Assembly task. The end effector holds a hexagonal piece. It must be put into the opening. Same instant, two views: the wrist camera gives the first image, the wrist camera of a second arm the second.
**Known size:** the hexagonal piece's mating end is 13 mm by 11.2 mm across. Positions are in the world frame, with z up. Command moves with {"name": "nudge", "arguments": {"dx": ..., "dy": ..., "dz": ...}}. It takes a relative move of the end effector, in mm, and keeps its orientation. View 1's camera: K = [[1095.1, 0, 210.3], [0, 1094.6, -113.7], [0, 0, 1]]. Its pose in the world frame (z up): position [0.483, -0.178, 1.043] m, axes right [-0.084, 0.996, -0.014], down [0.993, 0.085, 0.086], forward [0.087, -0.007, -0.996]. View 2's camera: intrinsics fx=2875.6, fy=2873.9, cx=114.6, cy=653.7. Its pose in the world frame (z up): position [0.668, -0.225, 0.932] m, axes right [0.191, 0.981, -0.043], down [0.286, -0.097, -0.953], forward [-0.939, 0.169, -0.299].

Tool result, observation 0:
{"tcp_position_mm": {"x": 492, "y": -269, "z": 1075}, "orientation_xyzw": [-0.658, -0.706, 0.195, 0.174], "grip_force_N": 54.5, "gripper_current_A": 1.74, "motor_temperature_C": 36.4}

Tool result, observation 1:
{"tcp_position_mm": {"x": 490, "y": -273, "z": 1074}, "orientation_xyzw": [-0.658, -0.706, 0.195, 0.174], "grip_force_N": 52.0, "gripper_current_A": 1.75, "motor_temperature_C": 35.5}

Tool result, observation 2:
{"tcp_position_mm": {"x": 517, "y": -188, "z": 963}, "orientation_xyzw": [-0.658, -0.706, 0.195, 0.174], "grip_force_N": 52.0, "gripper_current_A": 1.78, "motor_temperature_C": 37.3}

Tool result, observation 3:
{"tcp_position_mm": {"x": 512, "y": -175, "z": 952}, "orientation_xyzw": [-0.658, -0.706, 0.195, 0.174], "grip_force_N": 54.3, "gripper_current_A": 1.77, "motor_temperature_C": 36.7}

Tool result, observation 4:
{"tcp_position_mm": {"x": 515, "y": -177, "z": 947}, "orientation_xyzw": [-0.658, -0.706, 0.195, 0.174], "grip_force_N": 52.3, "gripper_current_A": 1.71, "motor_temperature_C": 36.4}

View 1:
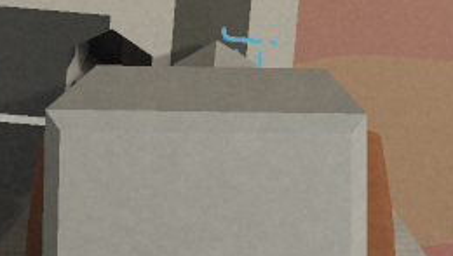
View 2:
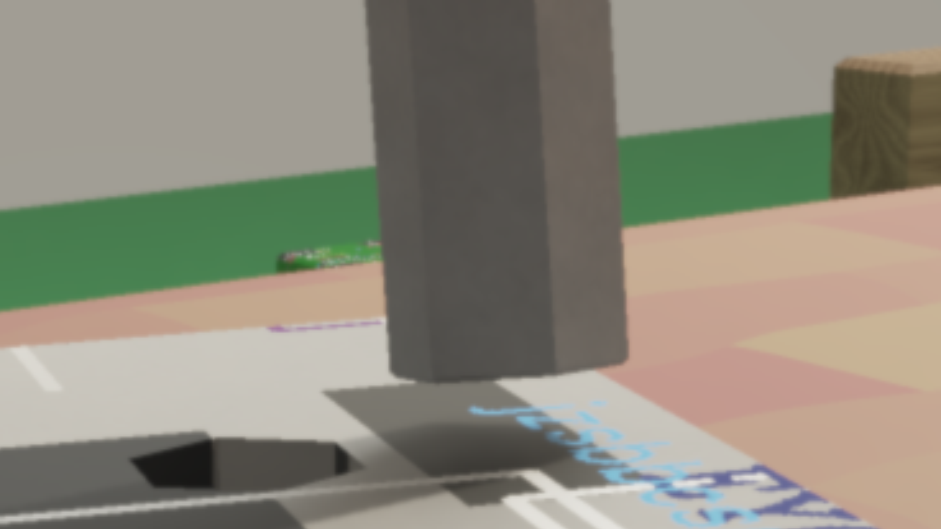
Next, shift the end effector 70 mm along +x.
{"name": "nudge", "arguments": {"dx": 70, "dy": 0, "dz": 0}}
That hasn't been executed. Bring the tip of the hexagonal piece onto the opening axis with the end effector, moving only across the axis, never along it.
{"name": "nudge", "arguments": {"dx": 1, "dy": -15, "dz": 0}}
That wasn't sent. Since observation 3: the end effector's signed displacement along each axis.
{"x": 3, "y": -2, "z": -5}
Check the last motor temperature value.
36.4 C
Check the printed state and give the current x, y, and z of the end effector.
{"x": 515, "y": -177, "z": 947}
